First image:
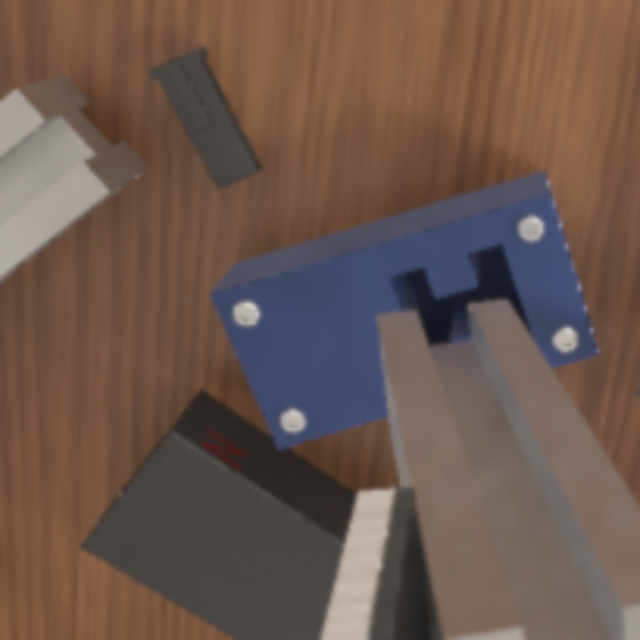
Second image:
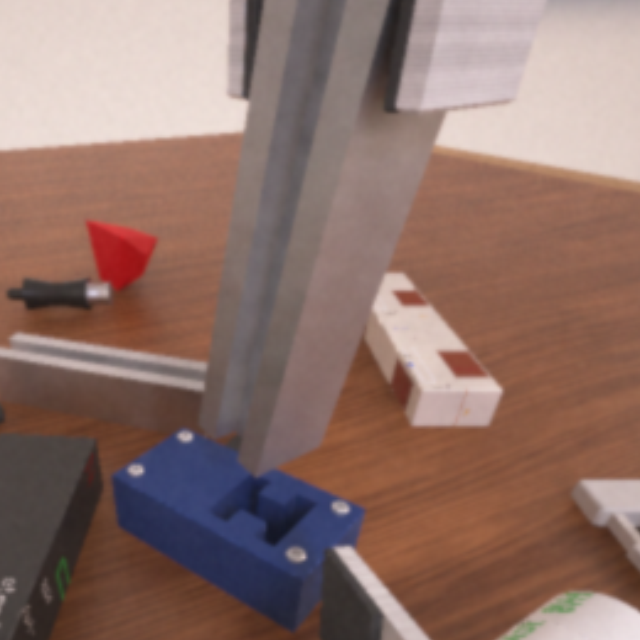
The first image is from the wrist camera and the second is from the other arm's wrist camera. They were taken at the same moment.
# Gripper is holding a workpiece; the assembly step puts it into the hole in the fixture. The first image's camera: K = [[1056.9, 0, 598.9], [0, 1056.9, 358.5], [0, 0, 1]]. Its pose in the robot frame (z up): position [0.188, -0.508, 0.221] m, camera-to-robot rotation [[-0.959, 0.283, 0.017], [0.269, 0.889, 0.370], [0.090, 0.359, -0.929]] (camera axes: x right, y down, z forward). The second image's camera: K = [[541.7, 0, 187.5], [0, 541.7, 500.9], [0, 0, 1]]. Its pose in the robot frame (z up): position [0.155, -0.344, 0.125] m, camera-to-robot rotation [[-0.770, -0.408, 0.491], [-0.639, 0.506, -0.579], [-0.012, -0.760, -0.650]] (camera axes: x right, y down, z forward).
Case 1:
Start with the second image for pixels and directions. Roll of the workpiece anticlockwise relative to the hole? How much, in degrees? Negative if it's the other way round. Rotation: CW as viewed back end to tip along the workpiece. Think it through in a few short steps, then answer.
Across its tip, its midline runs from [231, 411] to [288, 461]
Matched to the hole, that would run from [224, 414] to [295, 457]
So it's rolled about 13° clockwise
So: -13

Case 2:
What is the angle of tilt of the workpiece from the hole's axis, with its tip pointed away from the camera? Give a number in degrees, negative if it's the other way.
6
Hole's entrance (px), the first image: [464, 314]
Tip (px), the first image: [448, 368]
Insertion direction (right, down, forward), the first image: [-0.09, -0.36, 0.93]
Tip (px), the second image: [258, 435]
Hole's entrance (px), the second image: [262, 507]
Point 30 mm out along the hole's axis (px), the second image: [271, 417]
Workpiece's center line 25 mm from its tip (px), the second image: [281, 350]
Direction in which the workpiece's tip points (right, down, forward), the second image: [-0.11, 0.68, 0.73]
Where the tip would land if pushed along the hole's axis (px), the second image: [252, 505]
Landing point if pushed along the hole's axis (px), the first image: [453, 323]
